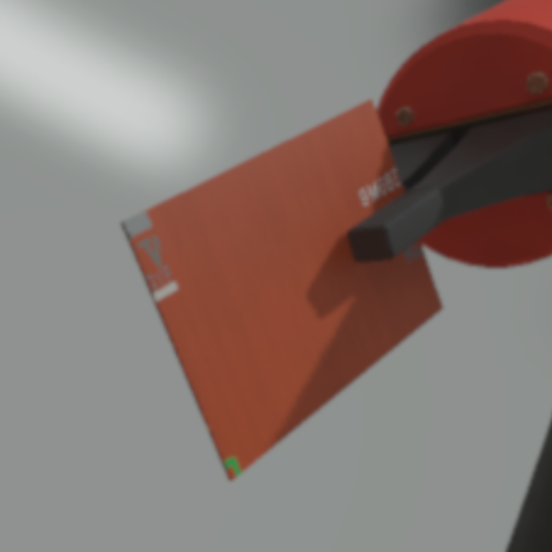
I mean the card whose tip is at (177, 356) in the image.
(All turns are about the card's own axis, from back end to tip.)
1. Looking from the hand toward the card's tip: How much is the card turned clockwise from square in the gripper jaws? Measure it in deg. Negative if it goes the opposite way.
7

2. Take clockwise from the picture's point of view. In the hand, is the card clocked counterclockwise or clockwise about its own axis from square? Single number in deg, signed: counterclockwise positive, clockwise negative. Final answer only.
7
